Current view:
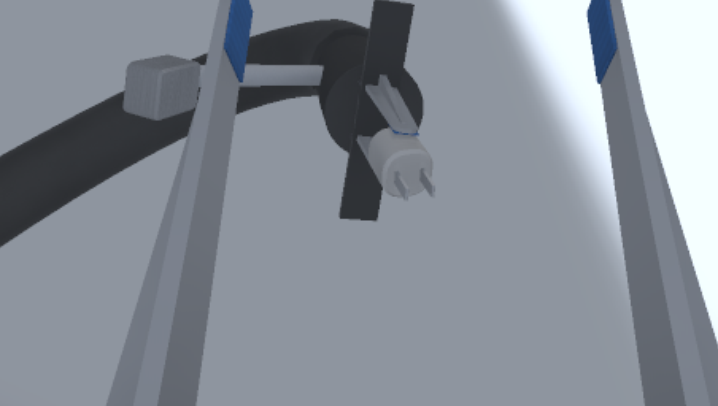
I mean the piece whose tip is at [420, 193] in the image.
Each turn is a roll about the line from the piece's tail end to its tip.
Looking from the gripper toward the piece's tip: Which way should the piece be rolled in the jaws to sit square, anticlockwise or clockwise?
Anticlockwise
